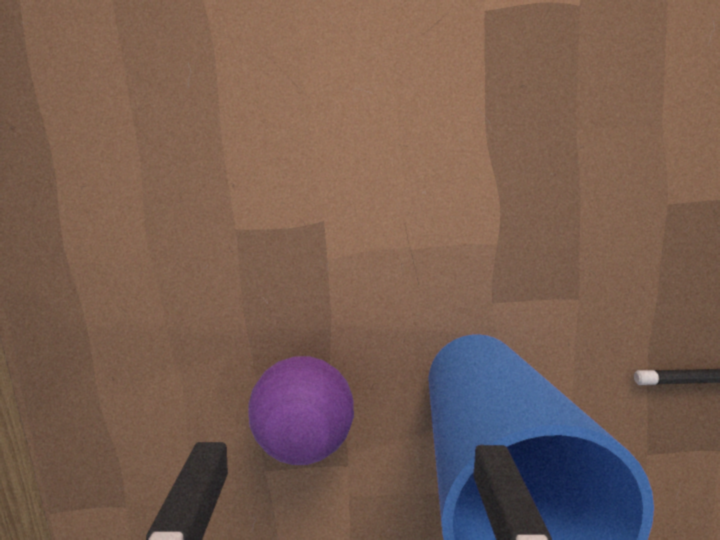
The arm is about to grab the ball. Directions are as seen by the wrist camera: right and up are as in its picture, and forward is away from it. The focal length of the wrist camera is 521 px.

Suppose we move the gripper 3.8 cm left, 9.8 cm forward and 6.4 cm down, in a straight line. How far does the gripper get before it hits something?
About 1.3 cm

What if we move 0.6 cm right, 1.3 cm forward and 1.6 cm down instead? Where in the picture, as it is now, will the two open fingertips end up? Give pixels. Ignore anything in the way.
(256, 492) and (483, 495)

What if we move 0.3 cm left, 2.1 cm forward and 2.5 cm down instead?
(235, 511) and (451, 512)

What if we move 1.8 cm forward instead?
(241, 439) and (462, 441)
